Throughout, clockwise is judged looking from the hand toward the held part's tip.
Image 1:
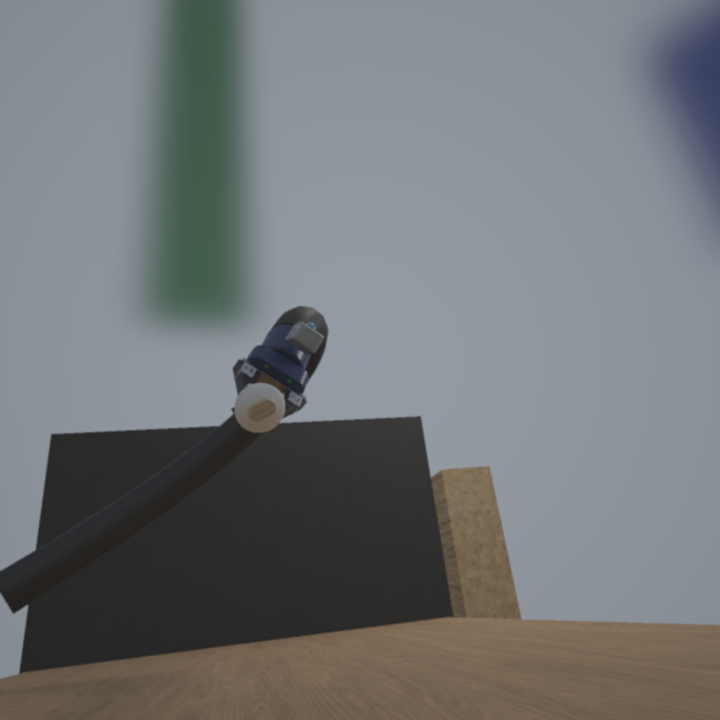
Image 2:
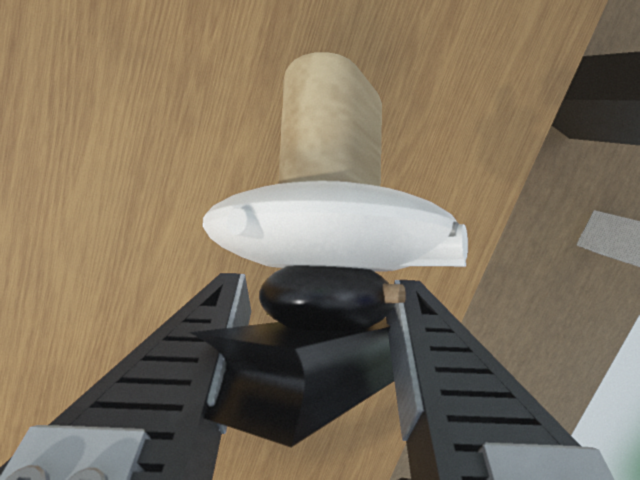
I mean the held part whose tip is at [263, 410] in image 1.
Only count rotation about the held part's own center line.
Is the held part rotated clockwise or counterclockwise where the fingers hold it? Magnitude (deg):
31° counterclockwise

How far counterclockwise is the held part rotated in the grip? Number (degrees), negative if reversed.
+31
